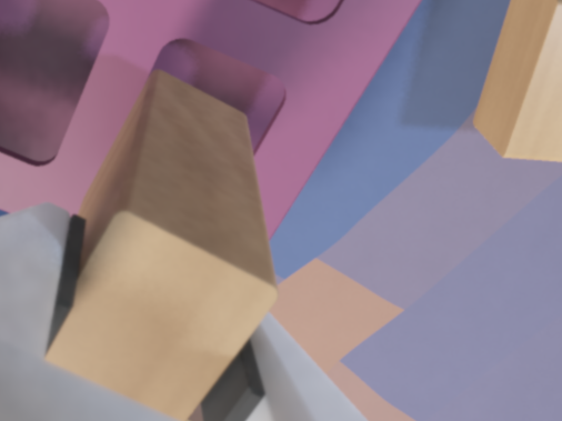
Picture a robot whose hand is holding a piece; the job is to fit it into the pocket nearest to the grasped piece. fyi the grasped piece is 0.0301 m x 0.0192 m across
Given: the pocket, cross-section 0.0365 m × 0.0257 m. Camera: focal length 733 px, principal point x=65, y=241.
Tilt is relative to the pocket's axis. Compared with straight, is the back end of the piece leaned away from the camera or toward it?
Toward the camera

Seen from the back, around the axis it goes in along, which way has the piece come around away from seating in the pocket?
Clockwise

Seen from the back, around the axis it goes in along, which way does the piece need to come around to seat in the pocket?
Counterclockwise

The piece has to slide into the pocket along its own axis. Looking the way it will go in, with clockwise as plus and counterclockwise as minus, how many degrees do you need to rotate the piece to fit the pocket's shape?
-4°

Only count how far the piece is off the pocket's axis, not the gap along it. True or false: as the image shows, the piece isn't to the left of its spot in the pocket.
False

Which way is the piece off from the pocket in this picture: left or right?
left
